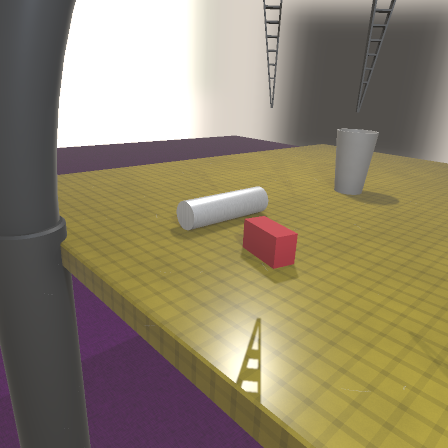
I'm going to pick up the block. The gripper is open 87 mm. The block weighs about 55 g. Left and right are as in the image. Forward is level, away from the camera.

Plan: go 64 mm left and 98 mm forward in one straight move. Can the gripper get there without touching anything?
Yes.
